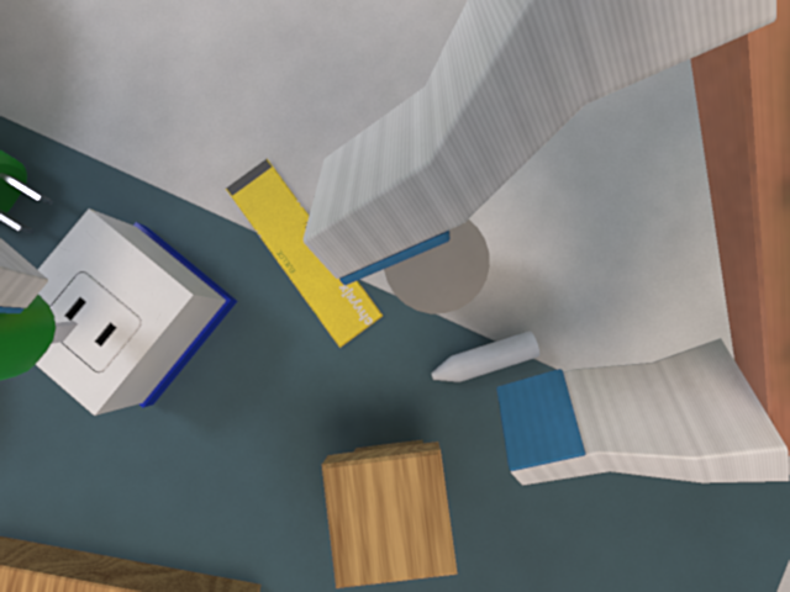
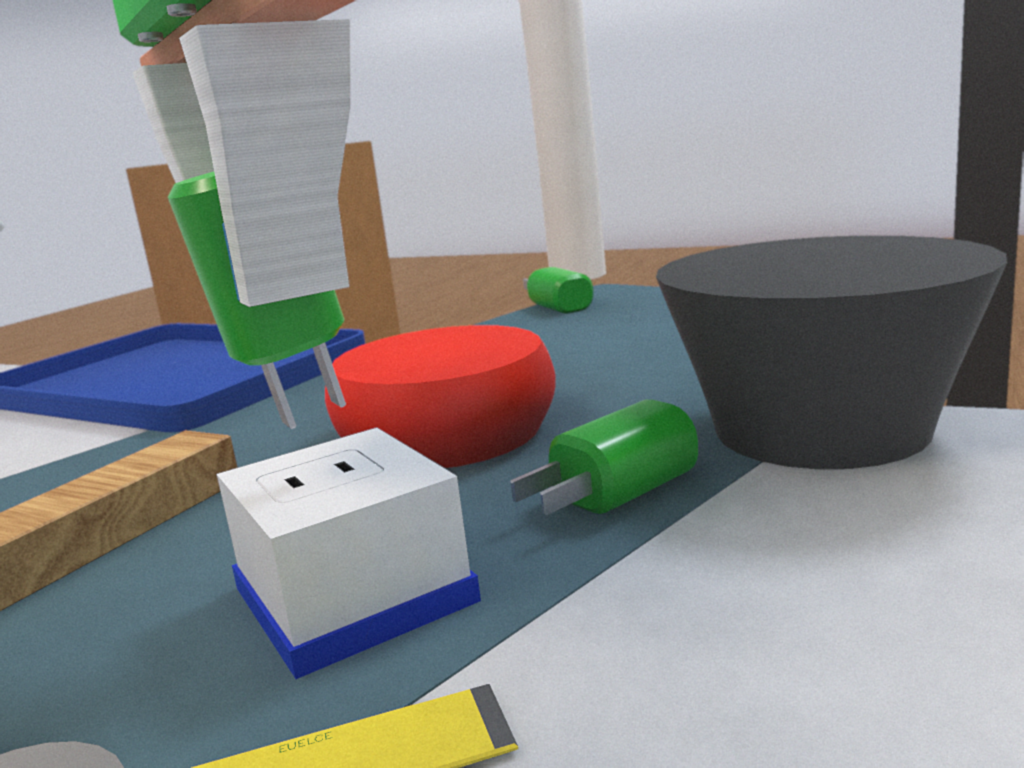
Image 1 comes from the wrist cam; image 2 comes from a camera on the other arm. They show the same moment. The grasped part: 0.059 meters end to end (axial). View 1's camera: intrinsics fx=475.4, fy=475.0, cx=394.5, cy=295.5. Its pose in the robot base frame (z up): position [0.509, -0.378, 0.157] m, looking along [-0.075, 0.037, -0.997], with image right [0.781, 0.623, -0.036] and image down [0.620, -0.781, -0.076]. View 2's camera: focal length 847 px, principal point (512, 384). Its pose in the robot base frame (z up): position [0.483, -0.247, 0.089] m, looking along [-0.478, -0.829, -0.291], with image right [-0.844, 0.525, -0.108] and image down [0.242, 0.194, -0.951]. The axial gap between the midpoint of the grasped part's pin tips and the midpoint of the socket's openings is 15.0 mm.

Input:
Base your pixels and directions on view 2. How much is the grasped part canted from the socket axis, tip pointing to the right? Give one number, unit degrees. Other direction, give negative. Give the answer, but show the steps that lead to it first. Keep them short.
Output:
Tip at (314, 414)
20 mm back along its center line: (287, 337)
If it were straight, that would be at (299, 333)
The difference has a component of 13.0 px to the left
At about 4.47 px/mm, that's 13.0 / 4.47 = 2.9 mm
Its rear end leans asin(2.9 / 20) = 8° that way, so its tip points to the right
So: 8
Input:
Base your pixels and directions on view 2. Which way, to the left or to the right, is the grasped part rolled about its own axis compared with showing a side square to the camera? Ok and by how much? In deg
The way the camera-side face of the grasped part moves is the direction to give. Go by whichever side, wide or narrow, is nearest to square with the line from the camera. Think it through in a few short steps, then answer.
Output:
Across its tip, its midline runs from (286, 426) to (341, 402)
Square to the camera, that would run from (285, 424) to (343, 404)
So it's rolled about 13° to the right
So: 13° right
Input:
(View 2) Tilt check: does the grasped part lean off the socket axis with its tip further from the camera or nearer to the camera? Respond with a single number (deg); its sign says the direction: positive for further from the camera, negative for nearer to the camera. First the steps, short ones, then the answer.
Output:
If it were straight, the grasped part would be seen about 73° from end-on
It's seen about 71° from end-on
Its rear end leans 73 - 71 = 2° nearer to the camera, so its tip points further from the camera
So: 2
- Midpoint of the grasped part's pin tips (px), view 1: (50, 316)
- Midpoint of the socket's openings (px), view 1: (90, 321)
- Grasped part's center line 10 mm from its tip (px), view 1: (25, 319)
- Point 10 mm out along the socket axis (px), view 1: (67, 320)
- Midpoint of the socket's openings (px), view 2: (319, 474)
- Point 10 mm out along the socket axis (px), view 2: (312, 435)
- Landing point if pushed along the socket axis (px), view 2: (325, 472)
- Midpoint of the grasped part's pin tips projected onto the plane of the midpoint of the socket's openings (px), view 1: (87, 318)
